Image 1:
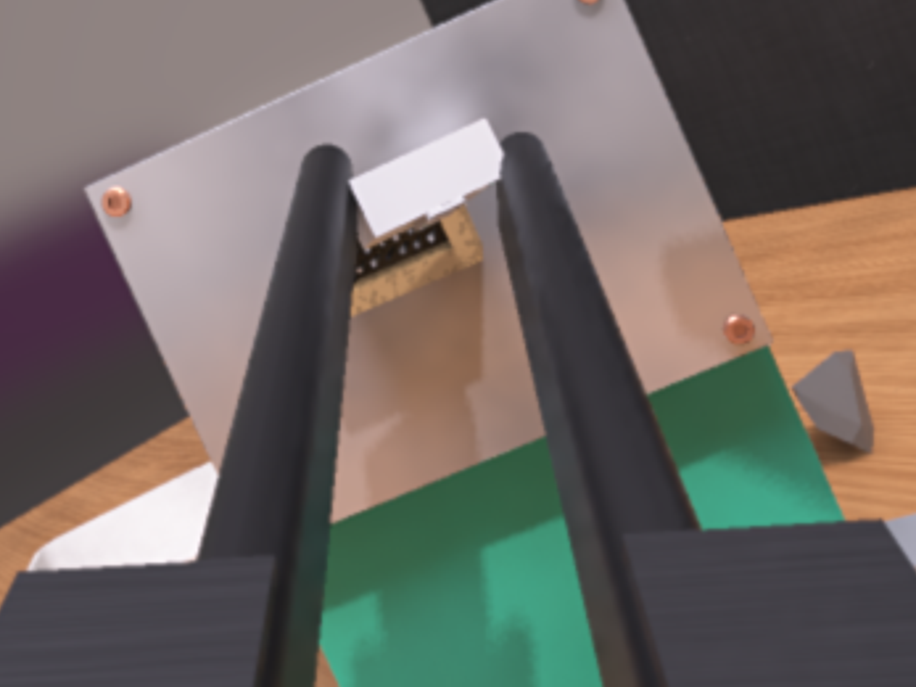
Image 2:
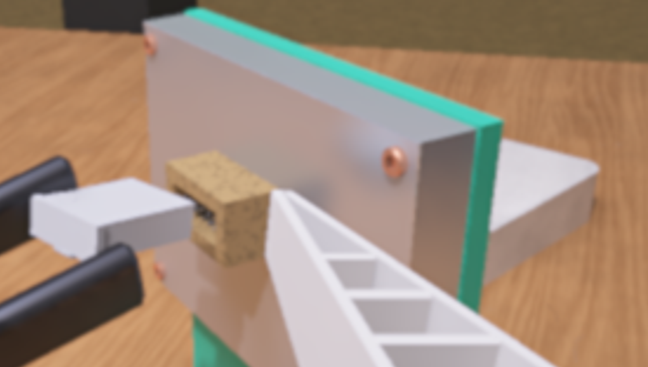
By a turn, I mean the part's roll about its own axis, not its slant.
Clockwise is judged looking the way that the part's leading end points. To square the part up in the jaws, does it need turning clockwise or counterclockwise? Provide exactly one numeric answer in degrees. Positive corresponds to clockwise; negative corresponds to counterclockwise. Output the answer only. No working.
22.4
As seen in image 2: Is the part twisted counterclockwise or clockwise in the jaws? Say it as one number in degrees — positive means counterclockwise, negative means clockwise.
22.4
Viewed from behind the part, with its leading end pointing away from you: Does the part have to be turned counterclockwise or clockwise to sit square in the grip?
clockwise
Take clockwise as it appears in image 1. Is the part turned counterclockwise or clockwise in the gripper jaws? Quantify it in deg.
counterclockwise, 22.4°
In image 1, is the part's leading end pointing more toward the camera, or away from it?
away
